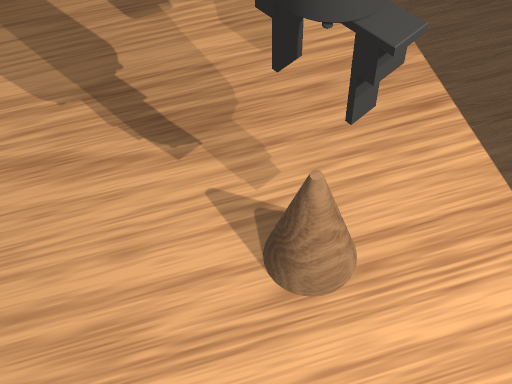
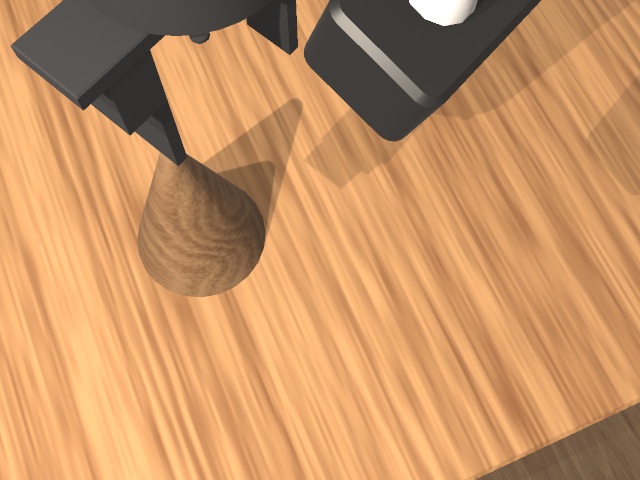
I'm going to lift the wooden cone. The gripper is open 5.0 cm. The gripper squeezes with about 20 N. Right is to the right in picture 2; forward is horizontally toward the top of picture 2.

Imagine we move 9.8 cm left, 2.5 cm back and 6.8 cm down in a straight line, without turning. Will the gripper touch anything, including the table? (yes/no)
no
